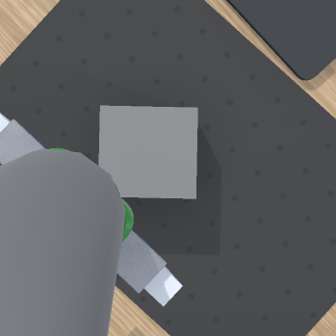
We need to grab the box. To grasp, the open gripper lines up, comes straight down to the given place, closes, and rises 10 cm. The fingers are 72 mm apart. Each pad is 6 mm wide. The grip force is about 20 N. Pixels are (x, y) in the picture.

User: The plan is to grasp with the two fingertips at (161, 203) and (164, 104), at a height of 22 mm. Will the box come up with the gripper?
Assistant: Yes
